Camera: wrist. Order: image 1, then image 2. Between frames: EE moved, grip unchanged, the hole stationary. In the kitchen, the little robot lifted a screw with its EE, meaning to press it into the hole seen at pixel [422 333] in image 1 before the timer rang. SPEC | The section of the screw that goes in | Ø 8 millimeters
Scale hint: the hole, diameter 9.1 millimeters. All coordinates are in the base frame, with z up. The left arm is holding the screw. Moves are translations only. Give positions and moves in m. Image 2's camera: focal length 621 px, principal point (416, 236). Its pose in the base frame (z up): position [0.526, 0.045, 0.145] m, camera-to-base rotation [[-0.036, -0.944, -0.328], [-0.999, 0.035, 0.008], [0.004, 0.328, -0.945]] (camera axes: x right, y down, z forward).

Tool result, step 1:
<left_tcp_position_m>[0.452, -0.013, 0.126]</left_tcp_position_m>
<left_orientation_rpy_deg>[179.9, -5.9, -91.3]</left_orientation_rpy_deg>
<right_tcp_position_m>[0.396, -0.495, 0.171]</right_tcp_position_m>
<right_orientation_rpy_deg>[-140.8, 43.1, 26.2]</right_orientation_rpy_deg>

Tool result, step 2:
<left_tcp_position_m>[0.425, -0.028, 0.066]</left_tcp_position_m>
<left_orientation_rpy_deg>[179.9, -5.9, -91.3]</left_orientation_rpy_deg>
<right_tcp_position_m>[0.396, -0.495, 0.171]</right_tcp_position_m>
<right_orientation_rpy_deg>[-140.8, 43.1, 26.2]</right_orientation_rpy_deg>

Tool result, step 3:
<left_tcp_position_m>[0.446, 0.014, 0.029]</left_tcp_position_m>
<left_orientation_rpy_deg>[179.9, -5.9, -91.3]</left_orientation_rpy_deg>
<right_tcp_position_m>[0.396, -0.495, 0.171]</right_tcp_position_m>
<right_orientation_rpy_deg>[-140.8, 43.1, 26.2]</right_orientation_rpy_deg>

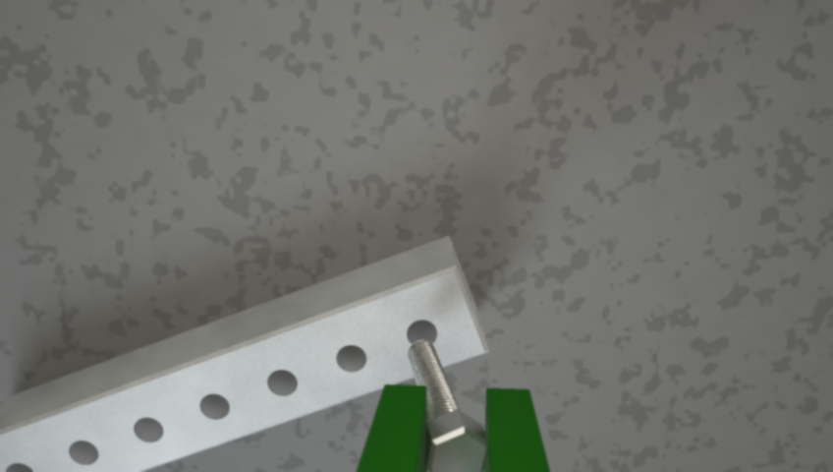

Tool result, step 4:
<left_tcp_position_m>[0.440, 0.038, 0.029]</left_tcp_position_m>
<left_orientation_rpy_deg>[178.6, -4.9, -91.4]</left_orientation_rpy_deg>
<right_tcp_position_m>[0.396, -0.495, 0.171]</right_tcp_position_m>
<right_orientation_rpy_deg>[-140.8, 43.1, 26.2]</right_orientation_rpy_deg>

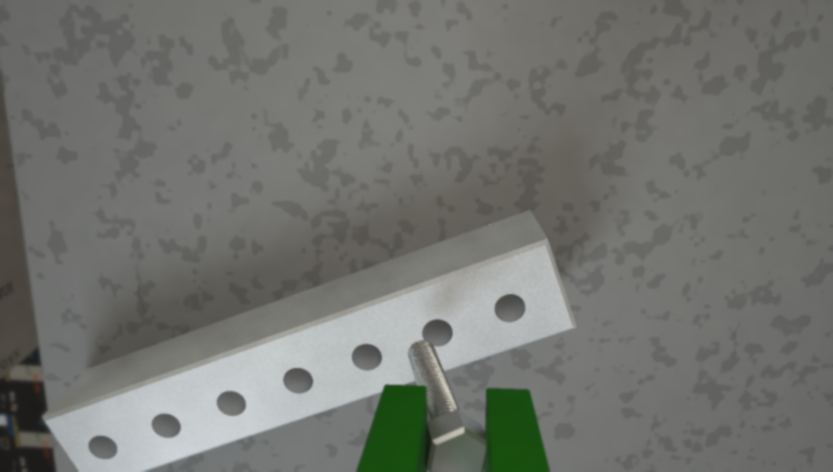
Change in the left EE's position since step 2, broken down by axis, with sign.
[0.015, 0.066, -0.037]
